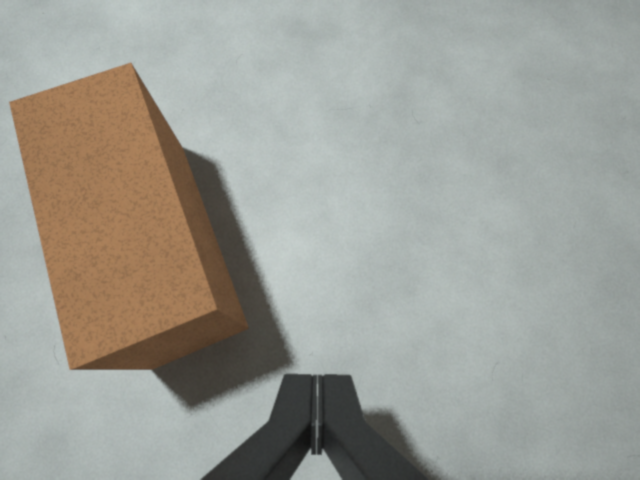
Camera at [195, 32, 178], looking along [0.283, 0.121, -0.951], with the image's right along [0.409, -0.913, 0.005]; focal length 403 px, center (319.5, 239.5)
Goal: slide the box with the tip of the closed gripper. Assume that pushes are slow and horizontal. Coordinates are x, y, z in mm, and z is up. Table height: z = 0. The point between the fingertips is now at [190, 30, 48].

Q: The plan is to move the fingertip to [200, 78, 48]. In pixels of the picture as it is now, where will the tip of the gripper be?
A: [196, 293]

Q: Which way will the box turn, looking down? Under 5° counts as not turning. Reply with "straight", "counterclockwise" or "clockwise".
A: straight

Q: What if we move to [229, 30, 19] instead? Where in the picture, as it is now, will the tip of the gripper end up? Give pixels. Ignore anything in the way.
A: [357, 290]

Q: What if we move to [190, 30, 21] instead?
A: [317, 384]
